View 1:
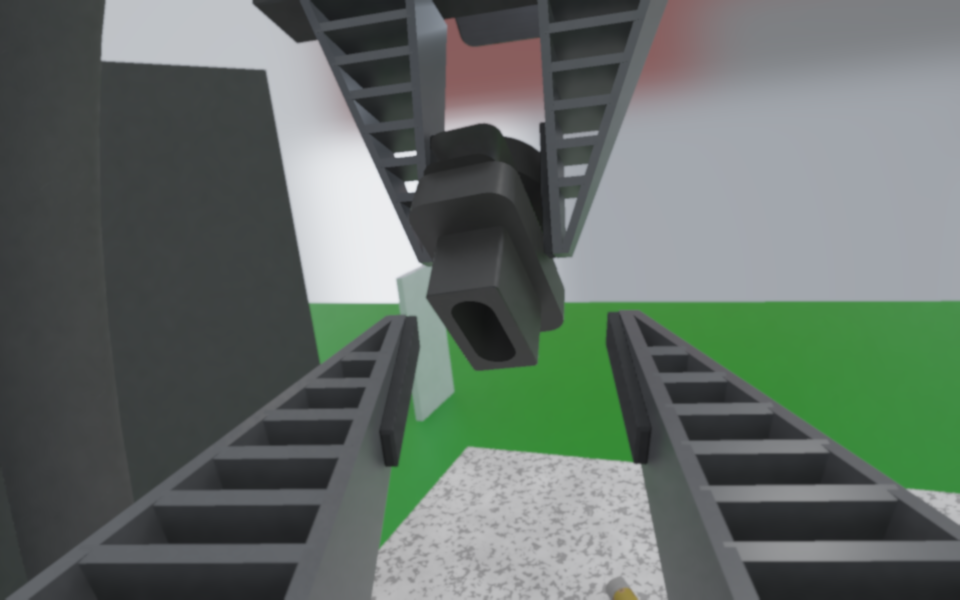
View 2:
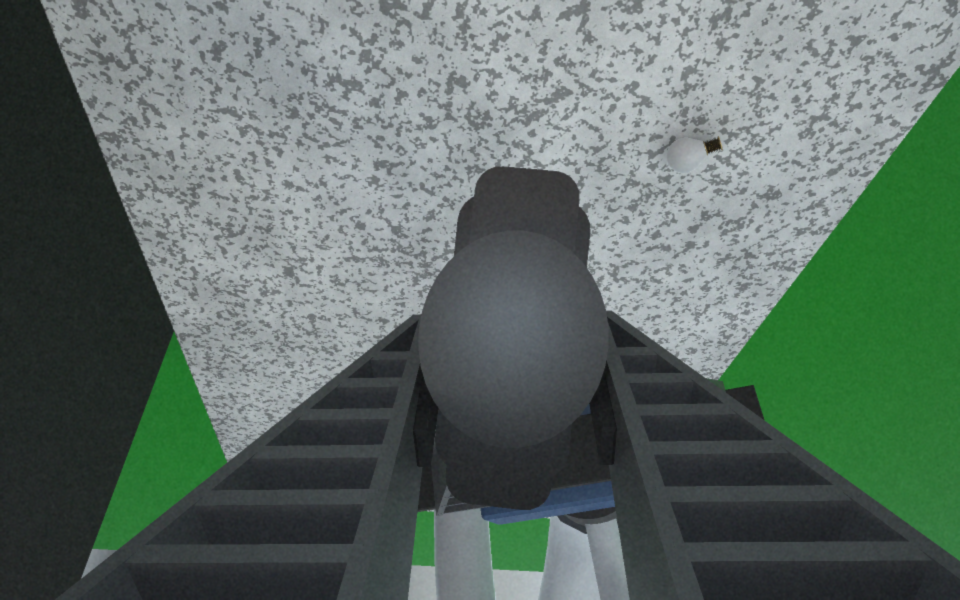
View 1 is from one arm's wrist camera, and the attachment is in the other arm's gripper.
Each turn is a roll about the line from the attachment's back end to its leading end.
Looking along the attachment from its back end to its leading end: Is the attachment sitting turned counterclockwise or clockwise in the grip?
Clockwise
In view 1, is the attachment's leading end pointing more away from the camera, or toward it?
Toward
